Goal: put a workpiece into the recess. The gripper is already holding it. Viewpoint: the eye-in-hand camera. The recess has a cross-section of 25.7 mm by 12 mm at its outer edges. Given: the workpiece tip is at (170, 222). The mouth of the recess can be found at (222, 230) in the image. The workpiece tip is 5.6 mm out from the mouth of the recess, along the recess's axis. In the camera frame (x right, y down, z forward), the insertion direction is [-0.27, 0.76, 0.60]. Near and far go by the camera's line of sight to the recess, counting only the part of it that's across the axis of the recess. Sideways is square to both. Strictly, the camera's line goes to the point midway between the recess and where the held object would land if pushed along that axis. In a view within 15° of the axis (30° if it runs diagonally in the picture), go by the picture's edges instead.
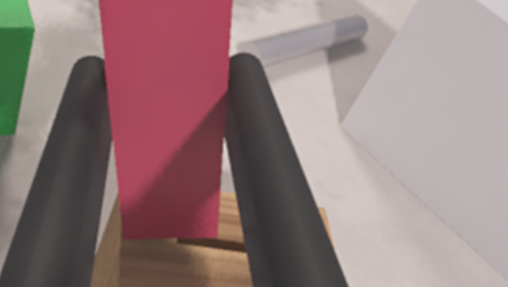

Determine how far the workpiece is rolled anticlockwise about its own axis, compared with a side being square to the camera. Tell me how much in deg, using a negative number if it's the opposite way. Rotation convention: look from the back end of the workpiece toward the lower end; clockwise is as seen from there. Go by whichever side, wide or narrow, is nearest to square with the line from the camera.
0
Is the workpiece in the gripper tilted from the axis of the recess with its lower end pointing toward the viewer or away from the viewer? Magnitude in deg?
9 degrees away
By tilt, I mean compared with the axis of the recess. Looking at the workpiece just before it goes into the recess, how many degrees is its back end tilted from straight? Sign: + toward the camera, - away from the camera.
+9°
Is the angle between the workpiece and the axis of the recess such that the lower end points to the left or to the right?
right
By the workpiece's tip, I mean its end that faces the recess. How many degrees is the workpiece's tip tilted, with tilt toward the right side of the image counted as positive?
13°
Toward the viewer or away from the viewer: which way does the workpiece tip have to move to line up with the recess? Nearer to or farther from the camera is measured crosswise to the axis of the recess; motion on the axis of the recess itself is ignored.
away
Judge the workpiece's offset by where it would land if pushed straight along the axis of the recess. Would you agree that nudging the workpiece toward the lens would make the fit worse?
Yes
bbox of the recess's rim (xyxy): [176, 205, 269, 256]
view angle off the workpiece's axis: 33 degrees
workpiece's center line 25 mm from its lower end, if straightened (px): (198, 159)
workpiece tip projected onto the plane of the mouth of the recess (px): (164, 234)
